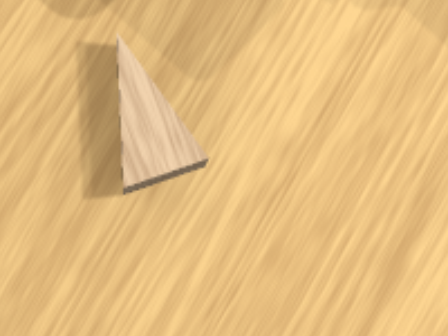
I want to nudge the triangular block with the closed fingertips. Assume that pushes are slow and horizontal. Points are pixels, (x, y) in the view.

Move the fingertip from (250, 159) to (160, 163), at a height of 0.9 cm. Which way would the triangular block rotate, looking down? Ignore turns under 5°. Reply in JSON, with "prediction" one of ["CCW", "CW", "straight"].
{"prediction": "CW"}
